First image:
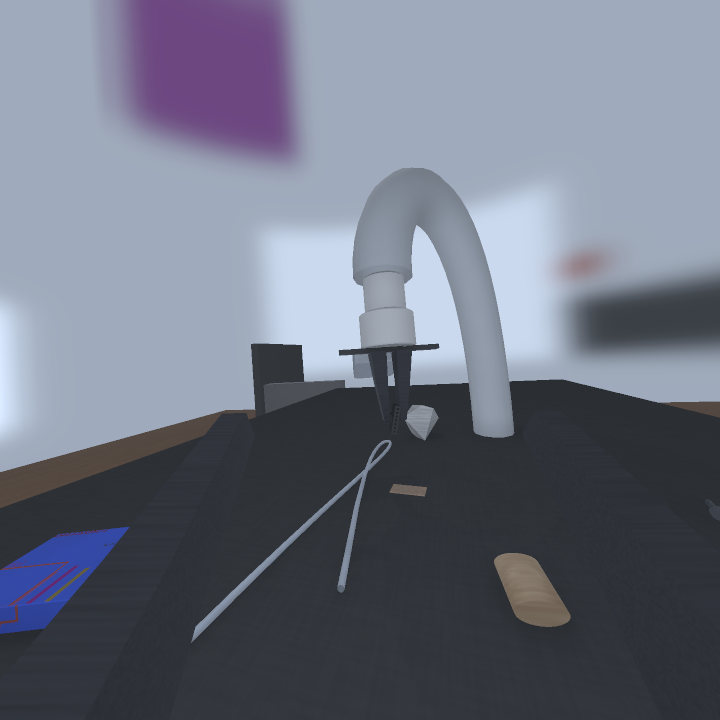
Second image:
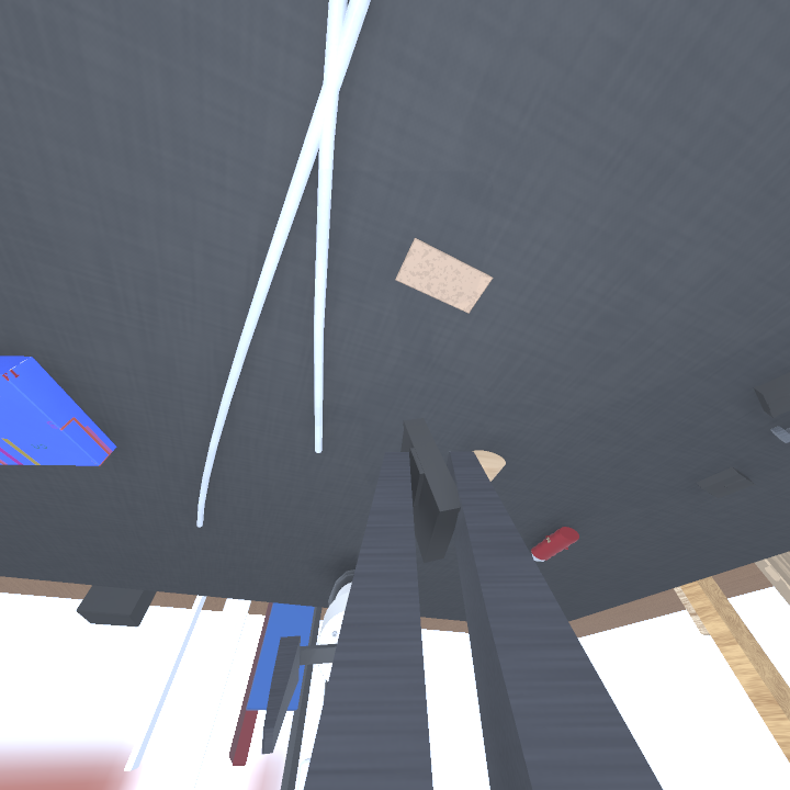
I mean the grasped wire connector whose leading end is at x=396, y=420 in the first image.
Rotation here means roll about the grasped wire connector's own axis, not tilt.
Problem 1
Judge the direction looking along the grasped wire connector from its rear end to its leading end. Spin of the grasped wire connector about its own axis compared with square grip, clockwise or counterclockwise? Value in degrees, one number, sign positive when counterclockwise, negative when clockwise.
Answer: 14
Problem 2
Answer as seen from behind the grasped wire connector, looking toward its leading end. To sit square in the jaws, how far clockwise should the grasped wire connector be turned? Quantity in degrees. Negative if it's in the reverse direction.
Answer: 14
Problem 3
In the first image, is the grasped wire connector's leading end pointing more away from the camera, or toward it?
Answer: Toward
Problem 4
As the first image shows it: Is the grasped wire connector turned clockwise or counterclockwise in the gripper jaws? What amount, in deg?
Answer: Clockwise, 14°
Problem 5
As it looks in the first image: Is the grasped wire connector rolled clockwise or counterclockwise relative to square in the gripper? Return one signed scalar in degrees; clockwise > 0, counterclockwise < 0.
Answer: 14
